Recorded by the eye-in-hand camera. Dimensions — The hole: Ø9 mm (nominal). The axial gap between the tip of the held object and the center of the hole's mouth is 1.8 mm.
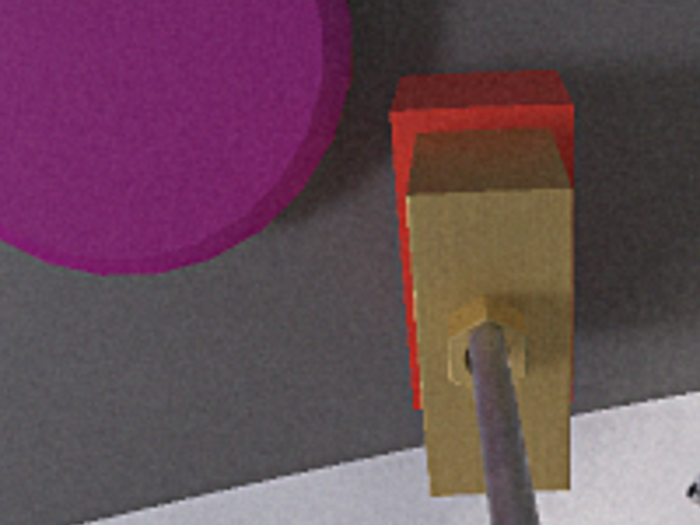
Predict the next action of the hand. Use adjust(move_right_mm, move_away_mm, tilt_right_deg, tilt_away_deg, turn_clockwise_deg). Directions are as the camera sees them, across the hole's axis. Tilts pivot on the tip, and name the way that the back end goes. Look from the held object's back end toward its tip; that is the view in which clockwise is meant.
adjust(0.1, 4.4, -2, 0, 0)

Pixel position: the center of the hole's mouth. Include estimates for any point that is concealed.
[488, 358]

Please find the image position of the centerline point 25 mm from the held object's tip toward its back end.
[496, 405]

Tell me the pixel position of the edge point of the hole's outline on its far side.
[489, 378]

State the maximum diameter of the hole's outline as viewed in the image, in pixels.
45

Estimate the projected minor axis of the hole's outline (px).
40

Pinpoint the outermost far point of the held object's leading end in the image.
[487, 359]

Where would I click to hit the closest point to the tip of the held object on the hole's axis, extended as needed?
[488, 362]

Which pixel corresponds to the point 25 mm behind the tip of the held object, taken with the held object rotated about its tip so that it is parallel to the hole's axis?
[490, 404]

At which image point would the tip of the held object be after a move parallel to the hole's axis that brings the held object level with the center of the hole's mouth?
[486, 339]
